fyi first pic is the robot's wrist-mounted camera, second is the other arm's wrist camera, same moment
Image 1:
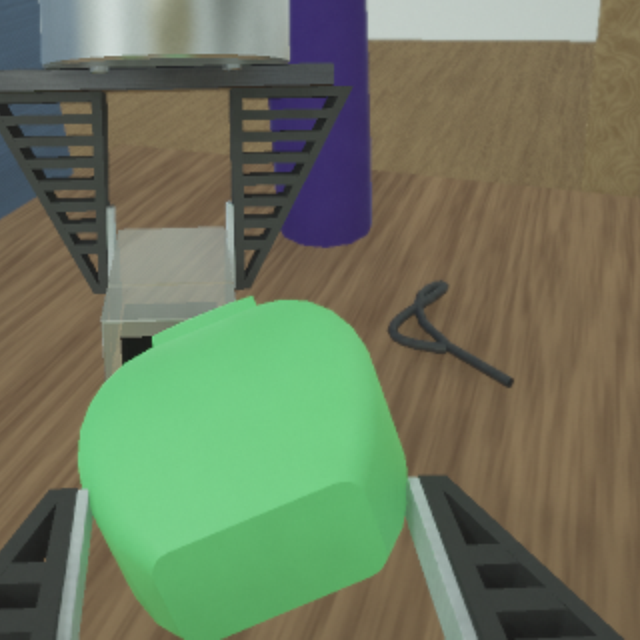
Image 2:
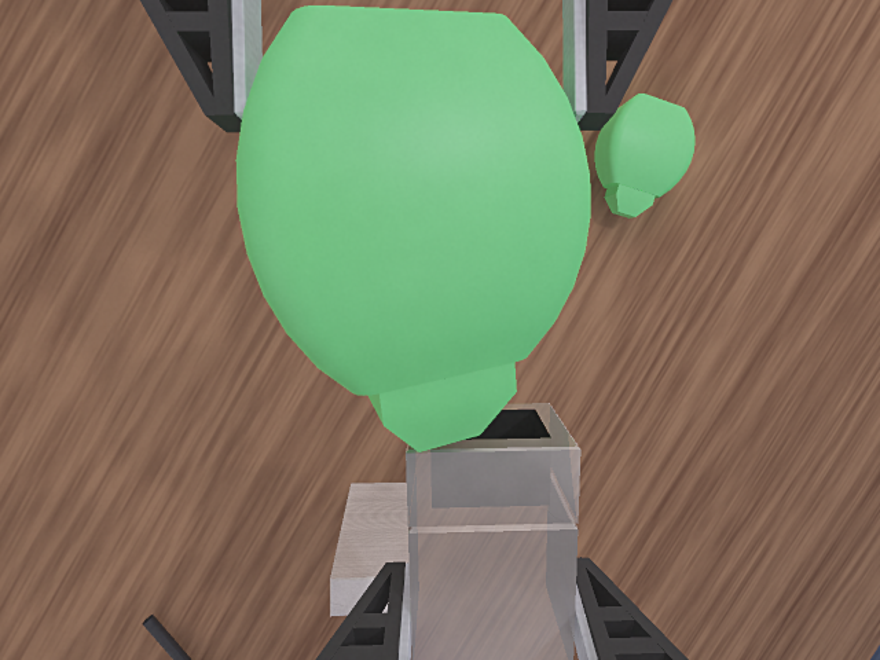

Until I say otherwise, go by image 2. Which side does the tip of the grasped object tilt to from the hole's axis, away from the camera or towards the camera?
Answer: away
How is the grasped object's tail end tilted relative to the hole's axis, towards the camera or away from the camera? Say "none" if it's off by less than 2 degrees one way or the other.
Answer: towards
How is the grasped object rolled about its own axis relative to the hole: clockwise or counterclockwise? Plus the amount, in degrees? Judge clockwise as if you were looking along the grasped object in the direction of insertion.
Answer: counterclockwise, 20 degrees
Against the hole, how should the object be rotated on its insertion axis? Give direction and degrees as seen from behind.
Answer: Clockwise 20°
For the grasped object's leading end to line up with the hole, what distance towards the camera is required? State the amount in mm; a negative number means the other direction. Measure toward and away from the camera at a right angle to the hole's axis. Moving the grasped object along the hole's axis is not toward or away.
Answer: -11.7
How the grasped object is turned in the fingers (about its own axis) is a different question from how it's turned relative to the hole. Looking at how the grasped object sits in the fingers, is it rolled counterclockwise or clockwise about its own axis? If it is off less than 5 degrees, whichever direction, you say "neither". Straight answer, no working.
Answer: counterclockwise
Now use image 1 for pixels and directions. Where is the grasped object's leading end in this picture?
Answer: [210, 327]
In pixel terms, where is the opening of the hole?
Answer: [171, 364]
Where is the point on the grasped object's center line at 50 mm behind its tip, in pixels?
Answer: [253, 494]
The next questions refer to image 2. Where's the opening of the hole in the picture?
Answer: [487, 423]
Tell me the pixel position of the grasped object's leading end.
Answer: [442, 433]
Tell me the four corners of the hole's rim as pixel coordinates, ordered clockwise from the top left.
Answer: [432, 410], [535, 409], [551, 438], [430, 440]
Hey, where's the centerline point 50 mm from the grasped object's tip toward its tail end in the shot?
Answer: [408, 127]
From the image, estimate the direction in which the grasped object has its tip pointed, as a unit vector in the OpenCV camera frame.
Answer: [0.09, 0.96, 0.25]
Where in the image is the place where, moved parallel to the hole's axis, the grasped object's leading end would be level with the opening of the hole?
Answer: [442, 448]
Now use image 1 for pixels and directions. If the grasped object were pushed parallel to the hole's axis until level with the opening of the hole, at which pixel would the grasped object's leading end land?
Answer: [209, 320]
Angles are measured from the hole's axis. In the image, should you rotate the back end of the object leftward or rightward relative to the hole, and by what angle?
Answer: Leftward, 5°
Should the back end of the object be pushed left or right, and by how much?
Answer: Left, 5°
